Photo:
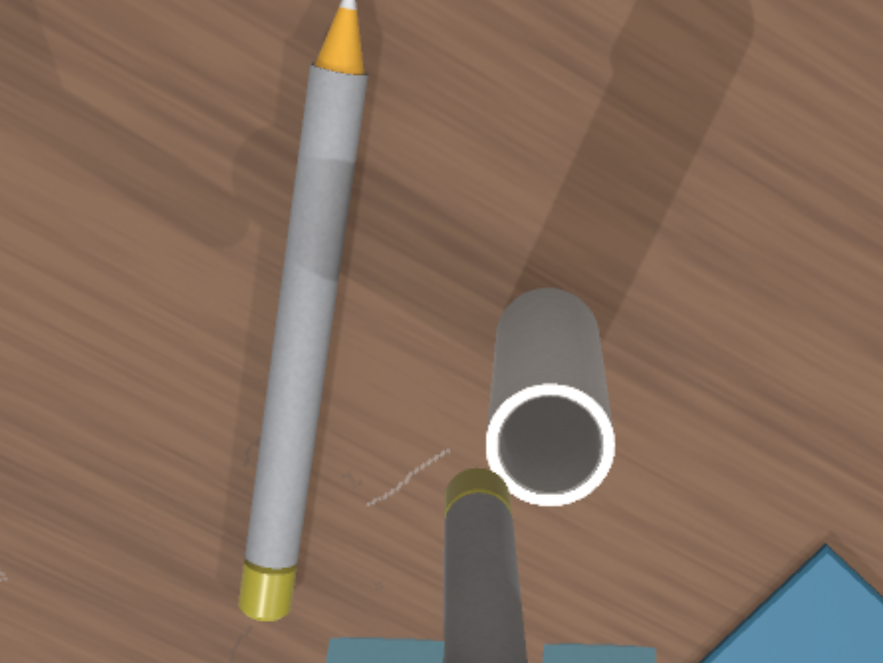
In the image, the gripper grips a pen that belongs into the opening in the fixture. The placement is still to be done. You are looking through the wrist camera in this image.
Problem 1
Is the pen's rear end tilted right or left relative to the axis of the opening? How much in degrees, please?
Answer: right, 3.1°
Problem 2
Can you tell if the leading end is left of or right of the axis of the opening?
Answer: left
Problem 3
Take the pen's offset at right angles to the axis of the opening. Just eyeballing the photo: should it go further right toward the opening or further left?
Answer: It should go further right.
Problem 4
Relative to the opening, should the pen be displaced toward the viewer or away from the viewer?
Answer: Toward the viewer
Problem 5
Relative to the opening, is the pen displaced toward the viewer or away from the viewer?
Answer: Away from the viewer
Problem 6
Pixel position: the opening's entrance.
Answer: [550, 445]
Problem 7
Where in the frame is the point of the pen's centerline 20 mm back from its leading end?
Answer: [480, 567]
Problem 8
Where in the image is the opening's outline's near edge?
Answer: [552, 397]
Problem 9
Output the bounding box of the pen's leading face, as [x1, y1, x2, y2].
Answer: [453, 473, 500, 517]
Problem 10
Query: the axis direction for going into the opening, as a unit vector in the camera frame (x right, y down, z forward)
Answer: [-0.08, -0.33, 0.94]
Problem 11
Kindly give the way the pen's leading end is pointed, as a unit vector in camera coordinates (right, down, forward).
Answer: [-0.13, -0.33, 0.93]
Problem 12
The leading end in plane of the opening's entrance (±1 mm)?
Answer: yes
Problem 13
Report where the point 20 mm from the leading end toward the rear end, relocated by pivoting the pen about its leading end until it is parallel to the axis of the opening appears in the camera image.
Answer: [469, 566]
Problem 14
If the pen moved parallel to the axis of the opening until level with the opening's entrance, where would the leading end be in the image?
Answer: [477, 494]
